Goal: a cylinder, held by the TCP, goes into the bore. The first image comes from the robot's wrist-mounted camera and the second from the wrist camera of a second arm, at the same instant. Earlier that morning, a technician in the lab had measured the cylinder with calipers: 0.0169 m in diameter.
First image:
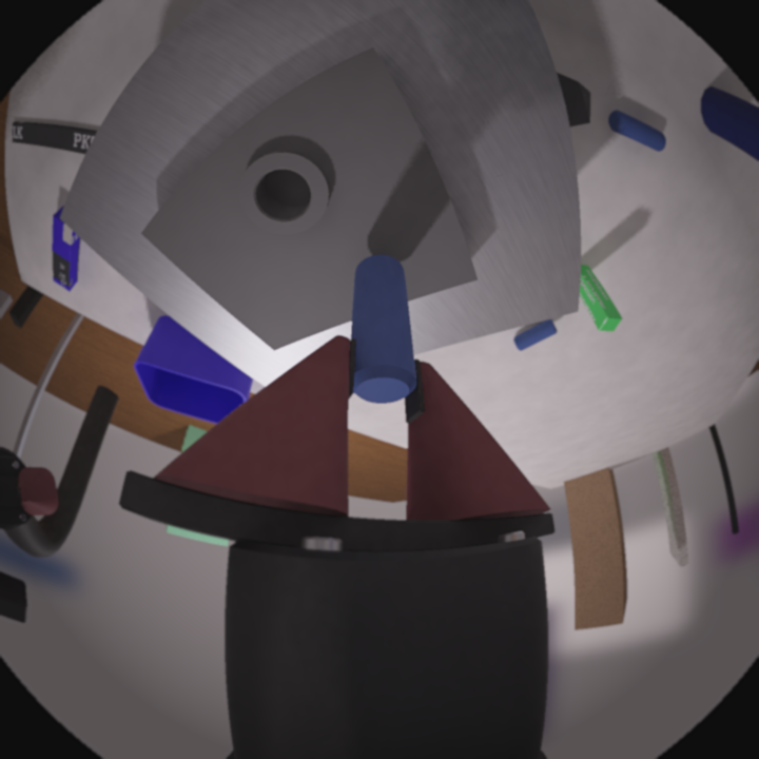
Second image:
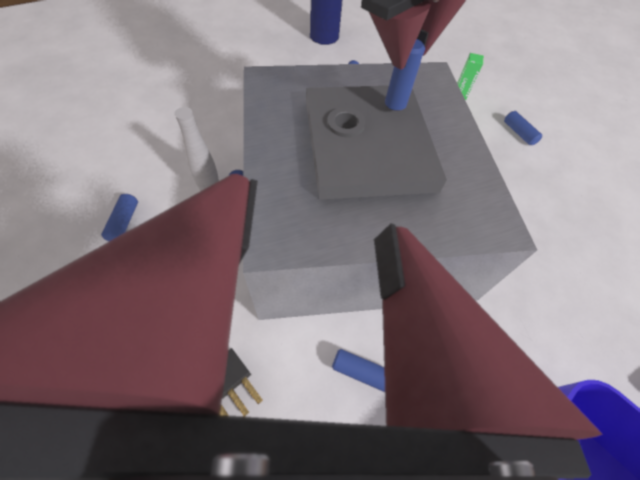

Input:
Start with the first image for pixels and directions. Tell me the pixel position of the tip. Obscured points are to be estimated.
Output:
x=379, y=271
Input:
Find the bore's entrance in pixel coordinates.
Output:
x=282, y=195
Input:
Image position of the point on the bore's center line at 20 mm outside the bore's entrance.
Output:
x=260, y=225
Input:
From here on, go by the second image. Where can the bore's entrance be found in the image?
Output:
x=346, y=120
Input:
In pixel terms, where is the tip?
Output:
x=395, y=105
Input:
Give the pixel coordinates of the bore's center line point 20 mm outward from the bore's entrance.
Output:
x=349, y=97
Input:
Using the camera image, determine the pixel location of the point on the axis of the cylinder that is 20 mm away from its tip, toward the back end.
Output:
x=402, y=81
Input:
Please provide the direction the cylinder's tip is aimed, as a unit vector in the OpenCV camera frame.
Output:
[-0.07, 0.53, 0.85]
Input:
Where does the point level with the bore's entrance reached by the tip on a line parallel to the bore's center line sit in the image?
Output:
x=394, y=106
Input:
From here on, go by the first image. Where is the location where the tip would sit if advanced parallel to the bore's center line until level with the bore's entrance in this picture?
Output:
x=379, y=268
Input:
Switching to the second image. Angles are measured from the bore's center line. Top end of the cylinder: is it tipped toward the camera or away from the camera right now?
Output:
away
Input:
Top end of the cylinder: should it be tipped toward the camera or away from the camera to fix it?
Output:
toward
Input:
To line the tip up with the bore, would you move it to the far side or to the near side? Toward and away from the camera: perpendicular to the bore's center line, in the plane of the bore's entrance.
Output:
near side
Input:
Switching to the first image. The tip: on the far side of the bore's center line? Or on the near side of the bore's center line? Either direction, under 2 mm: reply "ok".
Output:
far side
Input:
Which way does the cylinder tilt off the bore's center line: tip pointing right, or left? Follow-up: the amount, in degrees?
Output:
left, 2 degrees
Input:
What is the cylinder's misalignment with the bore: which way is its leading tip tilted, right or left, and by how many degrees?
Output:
Left, 2 degrees
